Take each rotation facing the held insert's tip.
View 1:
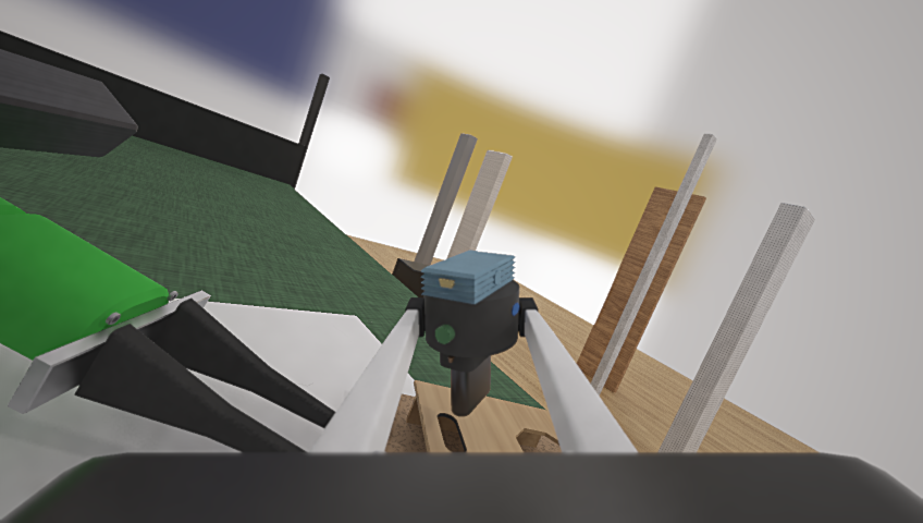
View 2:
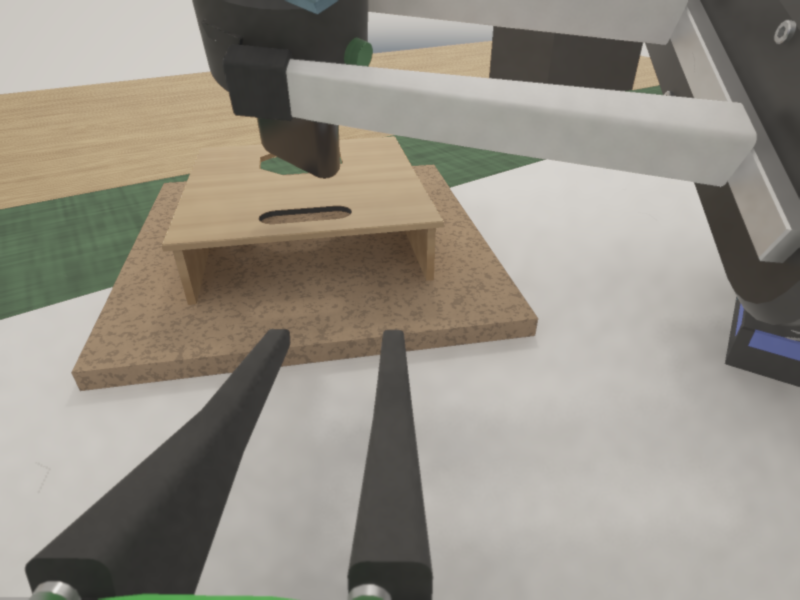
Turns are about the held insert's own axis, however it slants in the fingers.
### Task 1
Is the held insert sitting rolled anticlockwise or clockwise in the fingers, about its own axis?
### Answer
Anticlockwise
